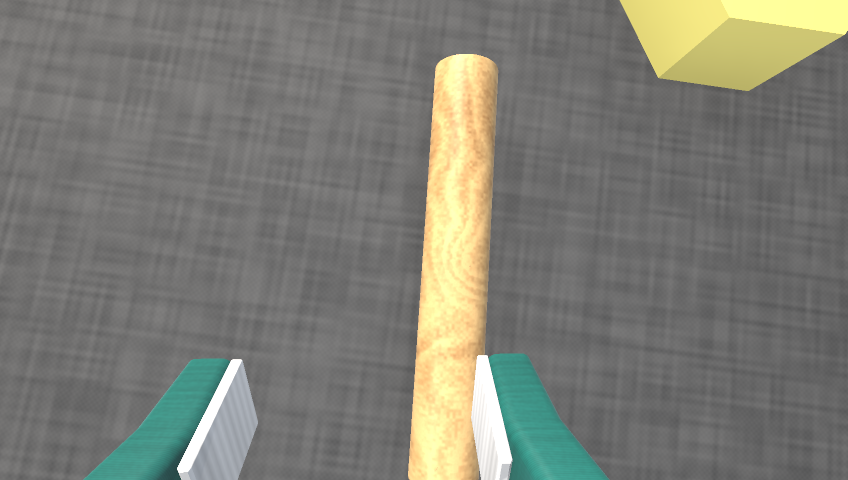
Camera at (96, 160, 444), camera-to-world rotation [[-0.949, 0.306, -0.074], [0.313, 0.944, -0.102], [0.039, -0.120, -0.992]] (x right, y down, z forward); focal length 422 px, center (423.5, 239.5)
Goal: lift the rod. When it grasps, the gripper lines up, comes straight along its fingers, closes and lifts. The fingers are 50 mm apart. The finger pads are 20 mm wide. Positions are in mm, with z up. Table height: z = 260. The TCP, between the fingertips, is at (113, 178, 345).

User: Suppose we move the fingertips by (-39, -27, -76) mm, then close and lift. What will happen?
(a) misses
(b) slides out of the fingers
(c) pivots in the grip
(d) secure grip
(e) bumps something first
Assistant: d

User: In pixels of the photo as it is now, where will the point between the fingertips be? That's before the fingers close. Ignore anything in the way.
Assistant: (453, 253)

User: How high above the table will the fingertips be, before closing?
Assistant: 9 mm
